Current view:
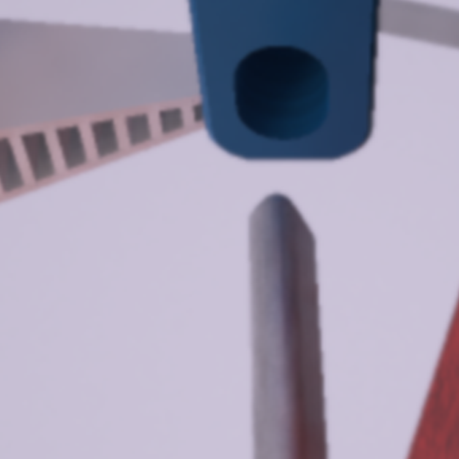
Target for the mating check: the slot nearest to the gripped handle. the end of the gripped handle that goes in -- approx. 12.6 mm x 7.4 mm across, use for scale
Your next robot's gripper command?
Swing the gripped handle's back end 3 degrees left and 2 degrees farther from the camera, pivoting on its leading end. Roll it 24 degrees clockwise, as seen from its back end. Shift the gripped handle 5.0 mm closer to the camera. Then slide it straight in.
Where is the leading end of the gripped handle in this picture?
(281, 210)
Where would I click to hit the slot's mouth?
(281, 95)
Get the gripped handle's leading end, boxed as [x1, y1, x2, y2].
[261, 193, 301, 226]
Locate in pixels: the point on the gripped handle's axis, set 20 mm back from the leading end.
(285, 320)
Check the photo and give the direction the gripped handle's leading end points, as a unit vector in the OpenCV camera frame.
[-0.05, -0.83, 0.55]
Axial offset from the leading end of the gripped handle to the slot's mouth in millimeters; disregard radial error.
18.3 mm
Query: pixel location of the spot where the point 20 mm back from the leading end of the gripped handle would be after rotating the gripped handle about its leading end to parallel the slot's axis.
(278, 323)
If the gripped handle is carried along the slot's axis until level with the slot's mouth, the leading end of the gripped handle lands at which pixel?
(284, 118)
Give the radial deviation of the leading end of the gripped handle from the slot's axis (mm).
5.0
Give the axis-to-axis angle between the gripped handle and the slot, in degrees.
4
